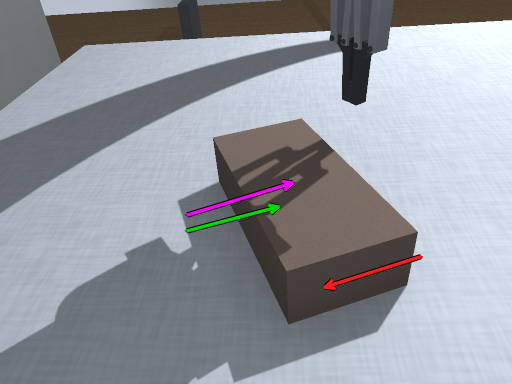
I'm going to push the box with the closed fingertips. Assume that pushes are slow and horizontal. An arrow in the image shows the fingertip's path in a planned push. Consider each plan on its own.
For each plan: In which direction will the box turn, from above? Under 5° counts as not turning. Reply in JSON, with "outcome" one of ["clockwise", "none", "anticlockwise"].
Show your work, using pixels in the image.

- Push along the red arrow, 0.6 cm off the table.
Center of mass: (296, 200)
Path: (420, 256) to (325, 286)
Looking along the push, its line passes 7.9 cm left of the center of mass.
Pushing on the left turns it clockwise.
Answer: {"outcome": "clockwise"}

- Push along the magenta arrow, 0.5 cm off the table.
Center of mass: (296, 200)
Path: (187, 214) to (292, 183)
Looking along the push, its line passes 5.2 cm left of the center of mass.
Pushing on the left turns it clockwise.
Answer: {"outcome": "clockwise"}
